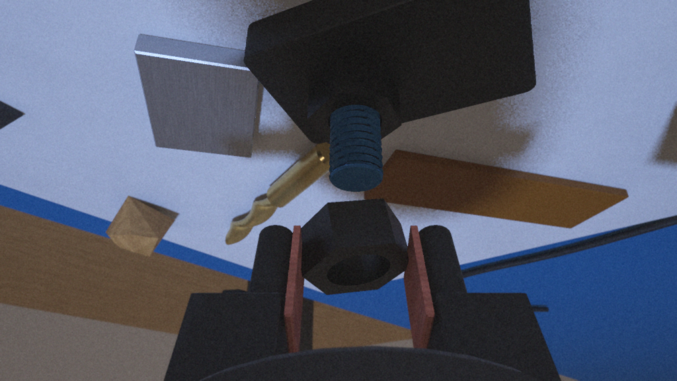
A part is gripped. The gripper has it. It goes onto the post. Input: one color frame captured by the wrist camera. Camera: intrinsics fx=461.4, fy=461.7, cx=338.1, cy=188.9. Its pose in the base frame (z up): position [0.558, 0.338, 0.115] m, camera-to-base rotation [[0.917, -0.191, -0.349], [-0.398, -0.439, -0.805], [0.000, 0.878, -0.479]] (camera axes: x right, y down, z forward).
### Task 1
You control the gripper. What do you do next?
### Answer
Swing the part's back end 9.6° left and 7.8° farther from the camera, pivoting on its leading end. Move the part 2.1 mm right and 1.3 mm closer to the camera. Then push it straight on.

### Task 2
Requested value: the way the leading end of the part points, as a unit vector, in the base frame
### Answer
[-0.20, -0.06, -0.98]

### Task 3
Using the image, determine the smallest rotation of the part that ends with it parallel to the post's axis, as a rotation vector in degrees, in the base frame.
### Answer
[4, -12, 0]

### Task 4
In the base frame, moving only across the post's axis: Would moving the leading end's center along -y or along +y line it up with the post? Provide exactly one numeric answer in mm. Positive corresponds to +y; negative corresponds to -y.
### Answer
+0.5

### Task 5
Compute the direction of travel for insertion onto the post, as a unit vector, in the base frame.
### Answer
[0.00, 0.00, -1.00]

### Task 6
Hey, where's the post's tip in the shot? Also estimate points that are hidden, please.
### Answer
[356, 180]

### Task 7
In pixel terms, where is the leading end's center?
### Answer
[349, 227]

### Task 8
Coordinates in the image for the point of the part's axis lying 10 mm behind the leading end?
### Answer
[356, 258]

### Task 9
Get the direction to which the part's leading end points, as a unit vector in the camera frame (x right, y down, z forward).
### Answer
[-0.16, -0.79, 0.59]

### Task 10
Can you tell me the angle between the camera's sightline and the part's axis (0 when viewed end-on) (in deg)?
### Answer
58.7°

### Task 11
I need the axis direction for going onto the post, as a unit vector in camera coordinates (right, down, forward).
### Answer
[0.00, -0.88, 0.48]

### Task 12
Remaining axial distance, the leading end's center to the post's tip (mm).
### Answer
14.2 mm

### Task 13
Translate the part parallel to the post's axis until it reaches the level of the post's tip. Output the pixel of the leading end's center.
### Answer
[349, 182]

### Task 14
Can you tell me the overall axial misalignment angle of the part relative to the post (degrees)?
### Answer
12.3°
